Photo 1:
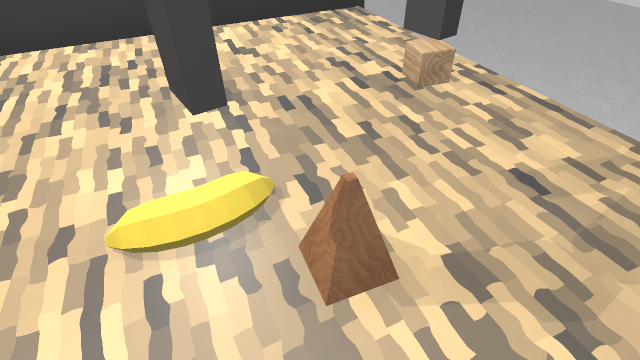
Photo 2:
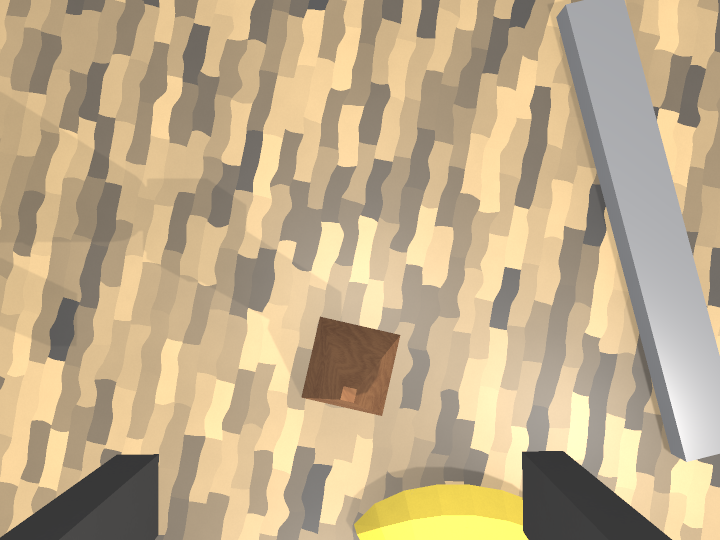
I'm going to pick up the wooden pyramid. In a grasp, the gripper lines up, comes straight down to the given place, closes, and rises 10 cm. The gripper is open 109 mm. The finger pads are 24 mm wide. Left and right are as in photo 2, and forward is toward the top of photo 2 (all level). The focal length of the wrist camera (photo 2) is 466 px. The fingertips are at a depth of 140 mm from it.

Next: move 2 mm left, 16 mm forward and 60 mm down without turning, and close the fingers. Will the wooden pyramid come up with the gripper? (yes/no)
yes

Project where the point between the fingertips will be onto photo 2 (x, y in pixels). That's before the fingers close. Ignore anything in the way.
(342, 392)

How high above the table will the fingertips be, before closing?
61 mm

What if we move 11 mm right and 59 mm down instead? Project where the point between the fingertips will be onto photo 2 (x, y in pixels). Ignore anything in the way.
(371, 430)

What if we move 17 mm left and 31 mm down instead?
(297, 454)

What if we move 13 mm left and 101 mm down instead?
(322, 404)

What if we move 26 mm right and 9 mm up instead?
(430, 506)
